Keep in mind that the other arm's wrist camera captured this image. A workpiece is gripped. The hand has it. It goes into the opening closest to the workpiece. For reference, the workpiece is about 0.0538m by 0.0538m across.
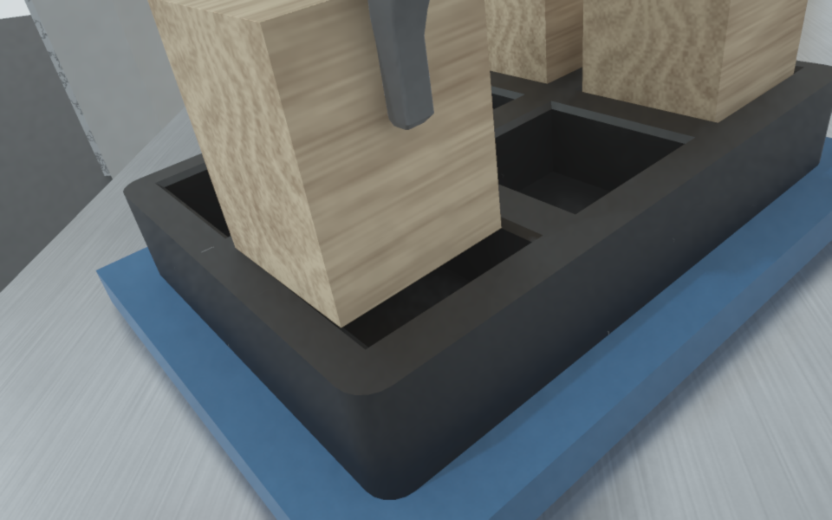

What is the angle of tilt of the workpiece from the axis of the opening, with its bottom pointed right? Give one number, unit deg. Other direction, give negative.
0

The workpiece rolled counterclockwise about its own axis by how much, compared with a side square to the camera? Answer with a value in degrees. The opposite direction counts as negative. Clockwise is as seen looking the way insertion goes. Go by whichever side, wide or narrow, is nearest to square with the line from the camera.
30

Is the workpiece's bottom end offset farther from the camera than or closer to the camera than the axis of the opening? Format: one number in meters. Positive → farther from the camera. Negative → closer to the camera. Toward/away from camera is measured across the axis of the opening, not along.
0.0059

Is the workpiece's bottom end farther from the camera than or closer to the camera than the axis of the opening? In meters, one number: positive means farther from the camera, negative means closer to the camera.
0.0059

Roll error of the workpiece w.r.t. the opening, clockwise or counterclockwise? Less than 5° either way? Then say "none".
none

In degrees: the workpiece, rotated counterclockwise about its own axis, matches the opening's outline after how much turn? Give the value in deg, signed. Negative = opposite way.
-1

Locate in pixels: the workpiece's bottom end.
(364, 238)

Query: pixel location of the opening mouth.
(388, 245)

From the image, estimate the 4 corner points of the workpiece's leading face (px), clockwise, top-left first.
(235, 247), (380, 174), (501, 227), (341, 327)

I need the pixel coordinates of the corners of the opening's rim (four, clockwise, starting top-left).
(254, 253), (403, 178), (532, 236), (367, 341)

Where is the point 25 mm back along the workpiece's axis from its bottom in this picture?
(346, 157)

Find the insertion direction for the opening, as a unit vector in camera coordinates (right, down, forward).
[0.14, 0.82, 0.56]

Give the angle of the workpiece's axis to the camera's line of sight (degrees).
59

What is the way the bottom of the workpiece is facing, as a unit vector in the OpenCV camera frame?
[0.14, 0.82, 0.56]

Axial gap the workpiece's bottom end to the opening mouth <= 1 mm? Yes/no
Yes

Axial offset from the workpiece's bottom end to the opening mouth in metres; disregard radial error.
0.0002 m

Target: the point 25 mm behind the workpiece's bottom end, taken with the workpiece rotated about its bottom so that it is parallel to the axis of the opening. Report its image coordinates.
(346, 157)

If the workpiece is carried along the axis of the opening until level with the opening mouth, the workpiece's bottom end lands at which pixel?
(364, 238)
